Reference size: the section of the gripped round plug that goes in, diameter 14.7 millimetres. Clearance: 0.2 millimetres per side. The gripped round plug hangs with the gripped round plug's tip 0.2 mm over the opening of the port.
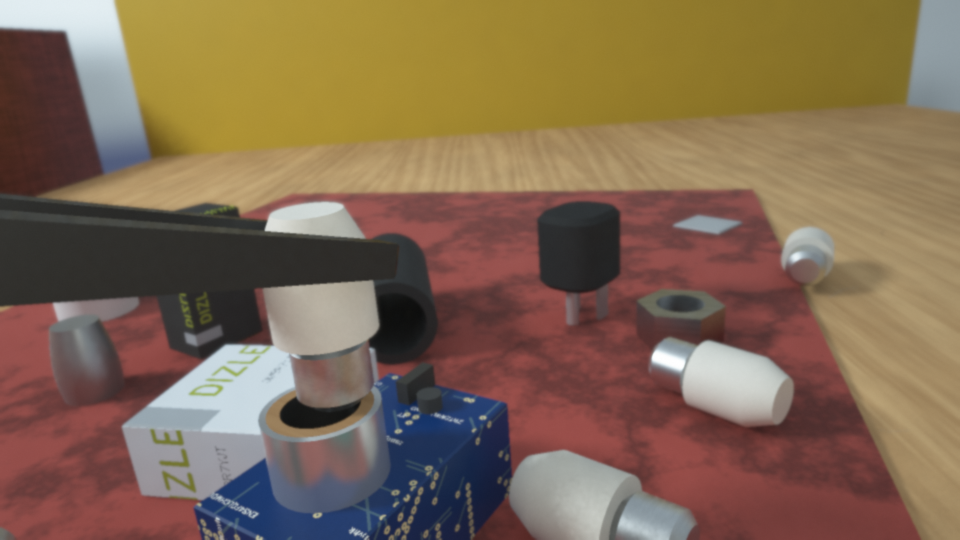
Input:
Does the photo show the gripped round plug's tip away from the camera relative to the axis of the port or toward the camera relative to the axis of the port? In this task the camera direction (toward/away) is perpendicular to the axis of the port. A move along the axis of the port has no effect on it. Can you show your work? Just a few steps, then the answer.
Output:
Lower end at (337, 397), port at (320, 406)
Gap along the axis ≈ 0.2 mm
Pushed straight in, it lands at (337, 398)
Its miss has a component of 5.1 px away from the camera
Scale that way ≈ 2.53 px/mm
Offset = 5.1 / 2.53 = 2.0 mm
Answer: away
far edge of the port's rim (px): (318, 388)
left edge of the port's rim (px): (279, 415)
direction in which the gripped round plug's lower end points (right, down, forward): [0.07, 0.94, 0.32]
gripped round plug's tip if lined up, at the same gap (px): (320, 406)
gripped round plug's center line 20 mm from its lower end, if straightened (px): (321, 301)
